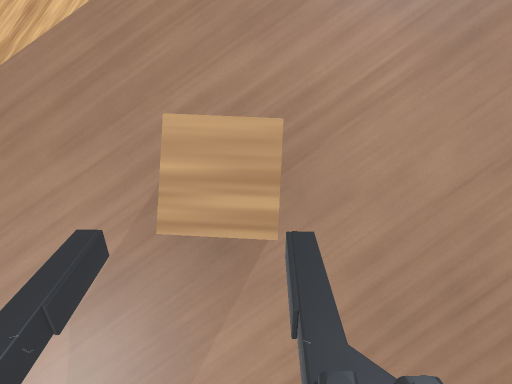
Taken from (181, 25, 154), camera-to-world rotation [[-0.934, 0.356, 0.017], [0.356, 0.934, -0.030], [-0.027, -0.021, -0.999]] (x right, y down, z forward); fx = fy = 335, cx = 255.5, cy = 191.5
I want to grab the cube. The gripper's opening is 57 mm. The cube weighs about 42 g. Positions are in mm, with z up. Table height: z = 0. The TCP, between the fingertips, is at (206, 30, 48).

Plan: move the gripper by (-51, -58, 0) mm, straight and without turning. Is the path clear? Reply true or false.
true
